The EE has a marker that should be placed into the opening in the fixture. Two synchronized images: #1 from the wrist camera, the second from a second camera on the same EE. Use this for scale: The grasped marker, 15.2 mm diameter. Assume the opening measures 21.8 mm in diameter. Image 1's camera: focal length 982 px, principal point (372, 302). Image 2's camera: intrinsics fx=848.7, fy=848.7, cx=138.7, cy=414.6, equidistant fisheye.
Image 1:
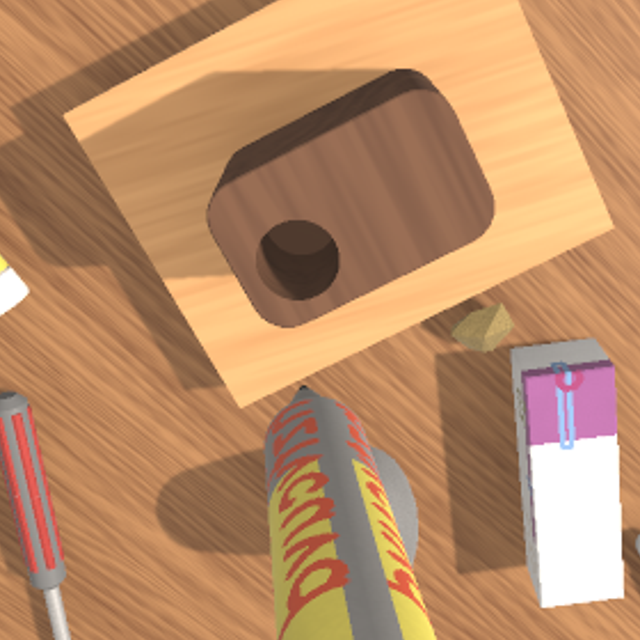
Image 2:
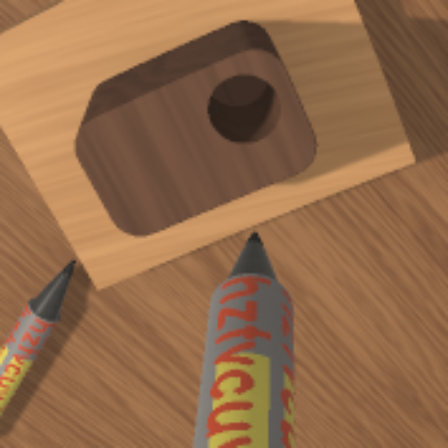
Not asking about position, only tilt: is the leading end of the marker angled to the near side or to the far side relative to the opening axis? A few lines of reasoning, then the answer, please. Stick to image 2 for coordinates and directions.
Leading end at (254, 234)
50 mm back along its center line: (247, 392)
If it were straight, that would be at (277, 367)
The difference has a component of 20.7 px to the far side
At about 5.21 px/mm, that's 20.7 / 5.21 = 4.0 mm
Its rear end leans asin(4.0 / 50) = 5° that way, so its leading end points to the near side
Answer: Near side

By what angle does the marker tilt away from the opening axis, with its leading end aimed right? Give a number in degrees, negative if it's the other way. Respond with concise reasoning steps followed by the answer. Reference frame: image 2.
Leading end at (254, 234)
50 mm back along its center line: (247, 392)
If it were straight, that would be at (277, 367)
The difference has a component of 34.1 px left
At about 6.3 px/mm, that's 34.1 / 6.3 = 5.4 mm
Its rear end leans asin(5.4 / 50) = 6° that way, so its leading end points right
Answer: 6

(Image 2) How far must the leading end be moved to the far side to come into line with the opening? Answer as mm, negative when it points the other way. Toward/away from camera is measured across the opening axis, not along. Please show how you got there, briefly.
Image 2: leading end at (254, 234), opening at (244, 109)
Image 1: leading end at (303, 389), opening at (297, 260)
Let g be the gap along the axis, d the offset away from image 2's camera, and s the offset to the right in image 2
s ≈ -3.9 mm
In image 2 it looks 25.8 mm out along the axis: 0.28 g + 0.96 d + 0.03 s = 25.8
In image 1 it looks 22.2 mm out along the axis: 0.29 g - 0.9 d + 0.34 s = 22.2
Solving: g = 86.6 mm, d = 1.8 mm
Answer: -1.8
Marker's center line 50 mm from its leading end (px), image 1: (328, 513)
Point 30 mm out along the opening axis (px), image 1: (294, 298)
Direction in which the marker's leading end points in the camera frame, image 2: [0.13, -0.67, 0.73]
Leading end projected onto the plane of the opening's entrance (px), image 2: (232, 117)
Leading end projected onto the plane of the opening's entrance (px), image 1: (310, 250)
